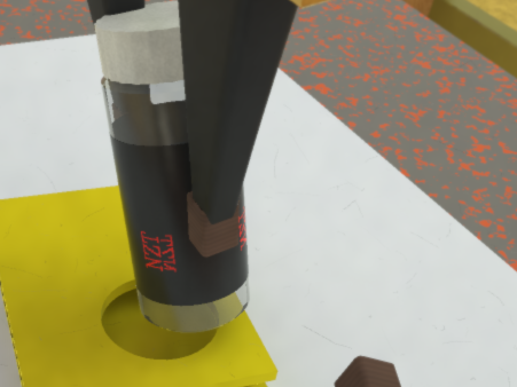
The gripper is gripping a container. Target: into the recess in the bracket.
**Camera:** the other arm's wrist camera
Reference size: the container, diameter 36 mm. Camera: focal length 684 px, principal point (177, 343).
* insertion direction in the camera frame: [-0.08, 0.68, 0.73]
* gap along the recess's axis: 6 mm
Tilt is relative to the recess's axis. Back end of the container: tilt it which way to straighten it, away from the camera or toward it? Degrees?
Toward the camera, 10°
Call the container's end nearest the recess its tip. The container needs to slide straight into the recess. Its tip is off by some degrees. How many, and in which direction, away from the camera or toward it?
10 degrees, toward the camera.
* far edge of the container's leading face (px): (198, 278)
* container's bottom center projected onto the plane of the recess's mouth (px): (193, 317)
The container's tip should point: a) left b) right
a
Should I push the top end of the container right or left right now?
Right
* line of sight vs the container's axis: 57°
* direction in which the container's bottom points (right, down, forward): [0.11, 0.80, 0.59]
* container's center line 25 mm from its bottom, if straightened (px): (203, 243)
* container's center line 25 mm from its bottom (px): (187, 235)
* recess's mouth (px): (160, 315)
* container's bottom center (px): (195, 304)
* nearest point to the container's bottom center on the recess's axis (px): (161, 302)
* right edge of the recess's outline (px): (218, 321)
